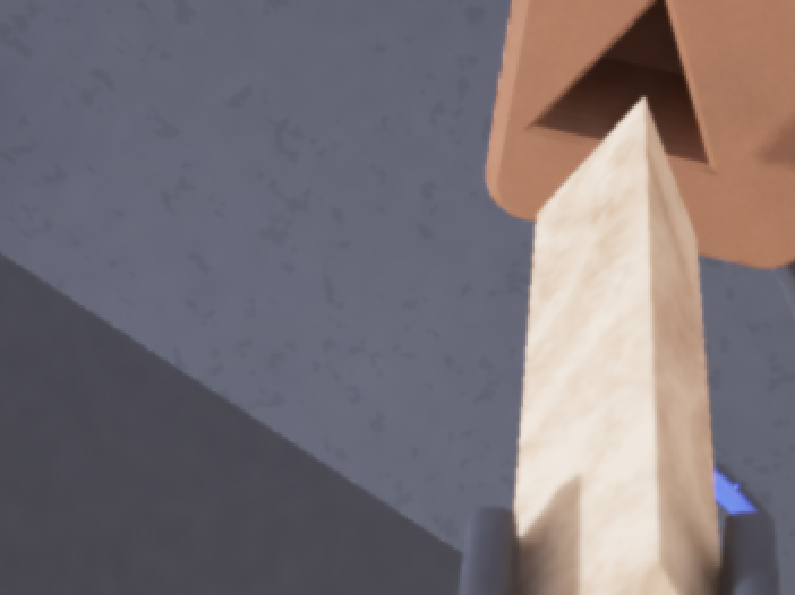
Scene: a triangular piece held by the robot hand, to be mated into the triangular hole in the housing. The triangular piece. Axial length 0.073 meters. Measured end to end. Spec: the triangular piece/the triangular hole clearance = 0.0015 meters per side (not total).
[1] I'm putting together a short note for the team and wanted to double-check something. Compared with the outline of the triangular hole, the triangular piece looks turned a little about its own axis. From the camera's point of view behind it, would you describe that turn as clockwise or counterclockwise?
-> Counterclockwise

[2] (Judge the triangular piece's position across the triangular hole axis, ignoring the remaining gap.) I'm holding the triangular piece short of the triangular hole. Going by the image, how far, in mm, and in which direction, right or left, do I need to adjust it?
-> 1 mm, right

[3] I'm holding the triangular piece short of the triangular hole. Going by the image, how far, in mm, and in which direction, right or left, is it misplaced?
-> 1 mm, left

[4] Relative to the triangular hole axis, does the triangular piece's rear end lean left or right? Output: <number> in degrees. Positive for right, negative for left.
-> 0.5
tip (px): (625, 186)
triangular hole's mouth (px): (635, 101)
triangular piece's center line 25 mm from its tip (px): (627, 308)
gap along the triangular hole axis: 22 mm
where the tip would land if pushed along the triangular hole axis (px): (626, 98)
